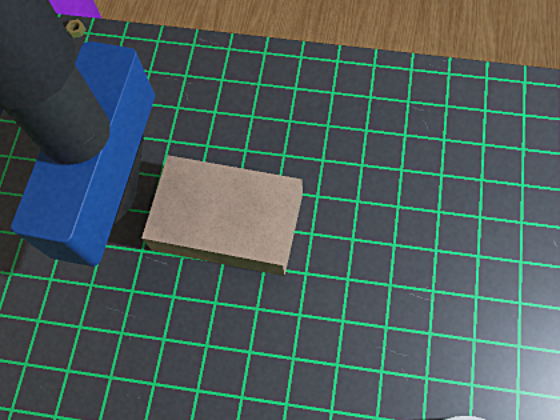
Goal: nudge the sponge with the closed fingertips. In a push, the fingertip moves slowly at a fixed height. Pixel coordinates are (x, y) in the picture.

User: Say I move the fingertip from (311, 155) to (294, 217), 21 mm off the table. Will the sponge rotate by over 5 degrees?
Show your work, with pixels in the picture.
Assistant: In the picture, it goes mostly down.
The center of mass is at (225, 215). Projected to the push's height, it's at (224, 211).
The push's line passes right of the center of mass.
Pushing down, right of the center of mass, turns it clockwise.
Answer: Yes.
